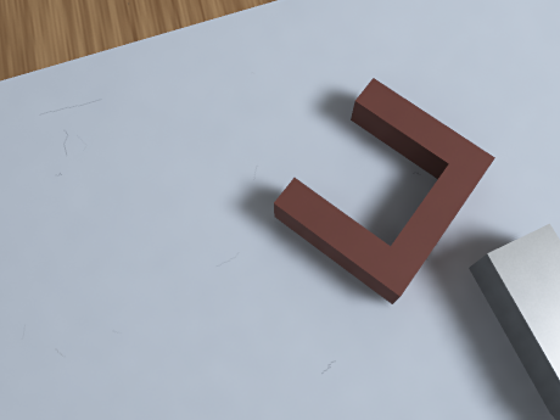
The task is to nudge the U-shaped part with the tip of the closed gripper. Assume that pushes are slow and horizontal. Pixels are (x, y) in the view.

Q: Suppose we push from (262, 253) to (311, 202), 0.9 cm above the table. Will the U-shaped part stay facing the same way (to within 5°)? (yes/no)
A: no
